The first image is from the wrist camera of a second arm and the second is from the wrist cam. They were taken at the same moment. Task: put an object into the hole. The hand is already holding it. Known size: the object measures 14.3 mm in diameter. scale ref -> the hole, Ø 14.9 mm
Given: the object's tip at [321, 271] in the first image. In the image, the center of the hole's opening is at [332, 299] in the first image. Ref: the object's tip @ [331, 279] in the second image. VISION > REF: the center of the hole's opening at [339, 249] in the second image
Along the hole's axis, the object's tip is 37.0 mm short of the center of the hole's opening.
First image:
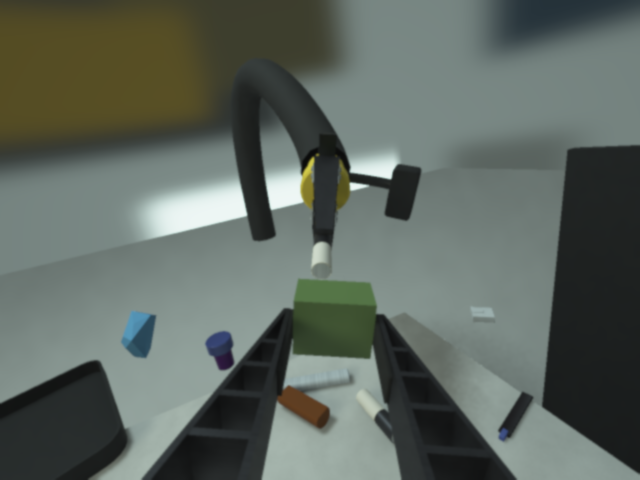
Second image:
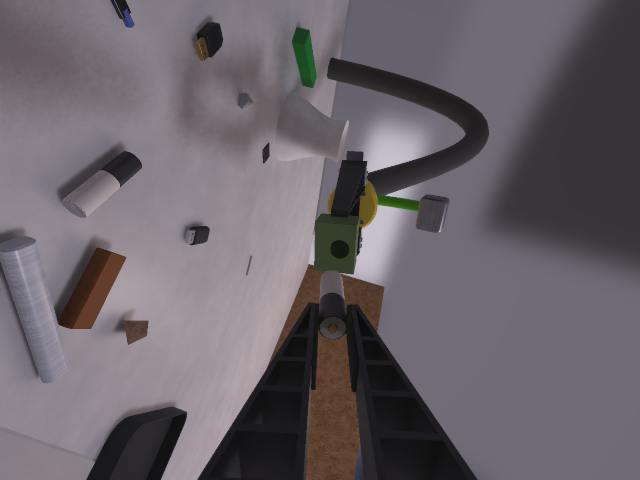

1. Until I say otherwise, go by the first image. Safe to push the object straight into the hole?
No. Tilt the object's rear end 10° away from the viewer, pivoting on its leading end. Move the object 7 mm to the right. Then guide it straight in.
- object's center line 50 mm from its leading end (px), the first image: [322, 236]
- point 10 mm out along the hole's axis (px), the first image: [332, 290]
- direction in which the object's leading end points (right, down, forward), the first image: [-0.04, 0.48, -0.87]
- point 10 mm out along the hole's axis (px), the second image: [337, 254]
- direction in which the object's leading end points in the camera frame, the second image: [0.03, -0.35, 0.94]
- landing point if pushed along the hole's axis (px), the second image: [338, 257]
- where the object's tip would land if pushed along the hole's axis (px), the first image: [320, 298]

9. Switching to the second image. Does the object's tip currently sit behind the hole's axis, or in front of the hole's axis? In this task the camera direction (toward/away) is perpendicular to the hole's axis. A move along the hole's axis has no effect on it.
behind

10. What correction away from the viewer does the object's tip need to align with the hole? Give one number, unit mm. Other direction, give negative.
-7
